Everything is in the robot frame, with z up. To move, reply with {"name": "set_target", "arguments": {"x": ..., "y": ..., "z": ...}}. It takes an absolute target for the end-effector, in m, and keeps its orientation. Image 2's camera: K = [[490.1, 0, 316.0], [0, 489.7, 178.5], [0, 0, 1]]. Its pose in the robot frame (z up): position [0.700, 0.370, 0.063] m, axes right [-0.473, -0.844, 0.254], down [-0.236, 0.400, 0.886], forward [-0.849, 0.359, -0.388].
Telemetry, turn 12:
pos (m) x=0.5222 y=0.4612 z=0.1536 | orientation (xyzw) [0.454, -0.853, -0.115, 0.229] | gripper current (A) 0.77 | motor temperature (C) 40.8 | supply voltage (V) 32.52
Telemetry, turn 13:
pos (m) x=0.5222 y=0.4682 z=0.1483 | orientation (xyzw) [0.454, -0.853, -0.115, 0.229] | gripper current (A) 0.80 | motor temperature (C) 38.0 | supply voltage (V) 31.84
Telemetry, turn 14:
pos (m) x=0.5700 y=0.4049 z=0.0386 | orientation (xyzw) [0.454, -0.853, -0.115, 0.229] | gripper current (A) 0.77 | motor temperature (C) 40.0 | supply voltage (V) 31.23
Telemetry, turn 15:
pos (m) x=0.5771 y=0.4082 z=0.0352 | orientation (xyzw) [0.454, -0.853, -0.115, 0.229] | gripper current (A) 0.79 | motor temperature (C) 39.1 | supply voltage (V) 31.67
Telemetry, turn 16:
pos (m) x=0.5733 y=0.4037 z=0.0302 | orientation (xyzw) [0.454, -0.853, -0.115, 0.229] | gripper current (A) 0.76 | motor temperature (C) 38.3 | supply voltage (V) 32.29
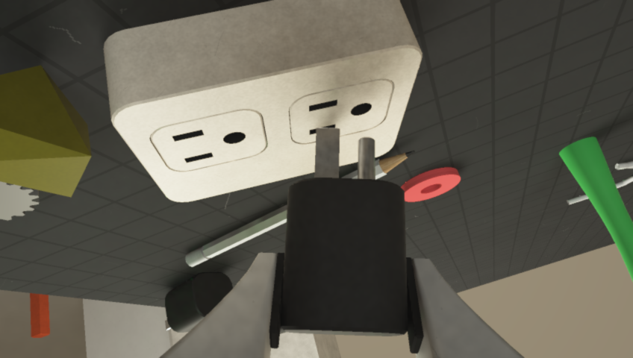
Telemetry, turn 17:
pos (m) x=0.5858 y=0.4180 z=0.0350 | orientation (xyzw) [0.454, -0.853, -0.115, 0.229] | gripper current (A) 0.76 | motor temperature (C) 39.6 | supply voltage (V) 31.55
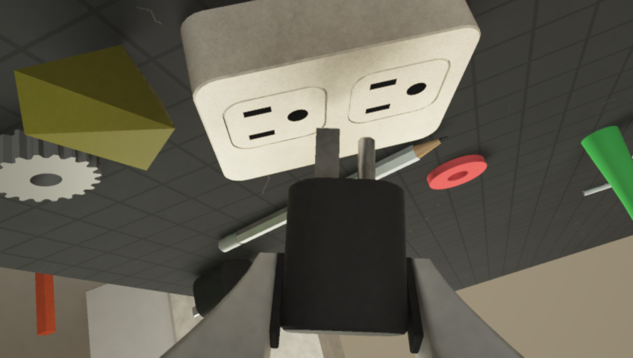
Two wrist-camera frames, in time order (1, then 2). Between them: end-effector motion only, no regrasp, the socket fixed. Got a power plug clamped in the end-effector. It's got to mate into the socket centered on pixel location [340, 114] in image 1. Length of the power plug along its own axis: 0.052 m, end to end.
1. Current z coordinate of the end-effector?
0.0350 m

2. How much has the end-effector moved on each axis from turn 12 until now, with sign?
x=0.0636 y=-0.0432 z=-0.1186

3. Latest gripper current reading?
0.76 A

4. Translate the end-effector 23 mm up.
{"name": "set_target", "arguments": {"x": 0.5858, "y": 0.4180, "z": 0.0580}}
